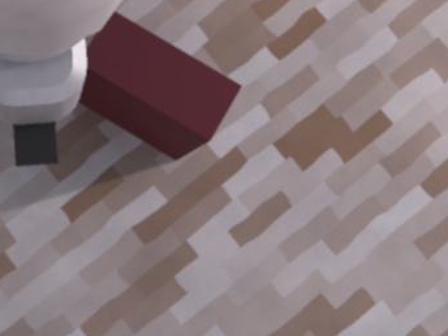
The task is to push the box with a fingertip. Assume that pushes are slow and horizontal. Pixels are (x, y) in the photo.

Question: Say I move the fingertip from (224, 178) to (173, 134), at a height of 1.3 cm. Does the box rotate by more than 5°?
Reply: No.
